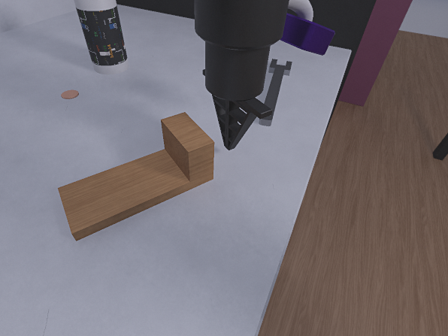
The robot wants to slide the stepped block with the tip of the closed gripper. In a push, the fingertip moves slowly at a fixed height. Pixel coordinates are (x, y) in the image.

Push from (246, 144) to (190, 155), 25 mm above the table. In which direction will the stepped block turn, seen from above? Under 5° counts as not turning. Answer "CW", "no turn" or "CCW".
no turn

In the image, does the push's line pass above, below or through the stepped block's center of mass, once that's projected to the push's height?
Through it

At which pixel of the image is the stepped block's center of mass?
(159, 167)

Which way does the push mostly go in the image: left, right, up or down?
left
